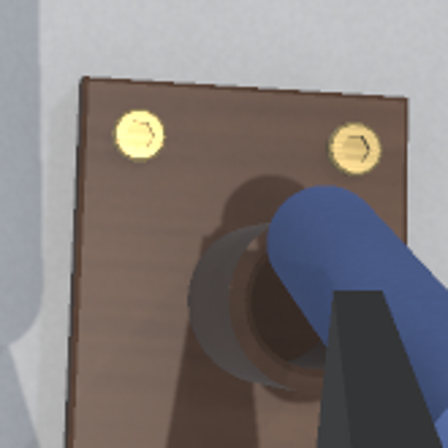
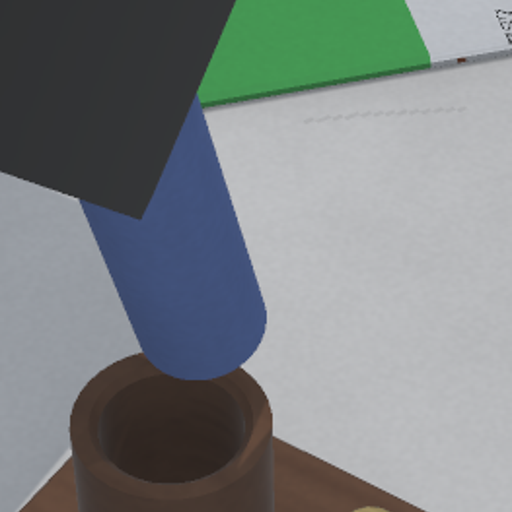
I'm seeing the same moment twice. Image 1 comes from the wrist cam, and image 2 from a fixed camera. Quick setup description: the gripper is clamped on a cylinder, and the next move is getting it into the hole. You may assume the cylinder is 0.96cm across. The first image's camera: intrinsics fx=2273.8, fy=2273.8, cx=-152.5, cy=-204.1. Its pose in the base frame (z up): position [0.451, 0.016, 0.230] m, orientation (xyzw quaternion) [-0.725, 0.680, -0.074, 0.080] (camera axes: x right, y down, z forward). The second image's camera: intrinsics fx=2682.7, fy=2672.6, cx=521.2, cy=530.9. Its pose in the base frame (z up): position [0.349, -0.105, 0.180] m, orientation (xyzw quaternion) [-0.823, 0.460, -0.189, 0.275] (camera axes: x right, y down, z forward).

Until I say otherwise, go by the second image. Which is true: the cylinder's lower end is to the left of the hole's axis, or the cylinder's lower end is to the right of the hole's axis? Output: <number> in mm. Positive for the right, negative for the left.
2.8
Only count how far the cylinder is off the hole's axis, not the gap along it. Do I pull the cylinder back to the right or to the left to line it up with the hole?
left
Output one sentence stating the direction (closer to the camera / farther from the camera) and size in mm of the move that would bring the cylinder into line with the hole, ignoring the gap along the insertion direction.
Move it 4.7 mm closer to the camera.
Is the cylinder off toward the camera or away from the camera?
away from the camera
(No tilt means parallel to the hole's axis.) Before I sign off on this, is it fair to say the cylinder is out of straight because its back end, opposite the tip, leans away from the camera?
No
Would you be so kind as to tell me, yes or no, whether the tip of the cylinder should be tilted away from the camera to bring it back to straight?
No
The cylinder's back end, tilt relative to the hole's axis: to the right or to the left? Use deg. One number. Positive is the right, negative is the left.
-9
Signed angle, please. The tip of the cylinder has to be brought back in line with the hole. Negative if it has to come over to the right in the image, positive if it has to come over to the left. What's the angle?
9°
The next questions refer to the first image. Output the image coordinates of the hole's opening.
(315, 304)
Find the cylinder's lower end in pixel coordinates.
(321, 238)
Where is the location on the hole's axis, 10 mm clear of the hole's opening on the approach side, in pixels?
(340, 304)
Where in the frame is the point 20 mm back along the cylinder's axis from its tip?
(376, 306)
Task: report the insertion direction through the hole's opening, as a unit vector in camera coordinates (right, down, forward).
[0.00, 0.22, 0.98]
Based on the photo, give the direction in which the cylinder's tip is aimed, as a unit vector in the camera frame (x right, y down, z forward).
[0.00, -0.07, 1.00]
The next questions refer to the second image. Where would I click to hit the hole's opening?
(171, 422)
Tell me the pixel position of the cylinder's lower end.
(204, 331)
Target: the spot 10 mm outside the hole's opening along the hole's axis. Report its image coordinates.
(165, 329)
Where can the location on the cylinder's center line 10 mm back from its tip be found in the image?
(179, 263)
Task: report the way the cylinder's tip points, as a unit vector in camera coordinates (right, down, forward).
[0.07, 0.41, 0.91]
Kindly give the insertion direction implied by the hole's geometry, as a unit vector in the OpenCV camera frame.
[-0.06, 0.63, 0.78]
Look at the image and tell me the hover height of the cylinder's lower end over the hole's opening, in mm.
4.7 mm
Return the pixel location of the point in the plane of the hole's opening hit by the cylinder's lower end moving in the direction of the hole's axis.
(206, 373)
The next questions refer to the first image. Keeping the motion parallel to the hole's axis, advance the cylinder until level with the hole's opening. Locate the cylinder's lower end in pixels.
(310, 239)
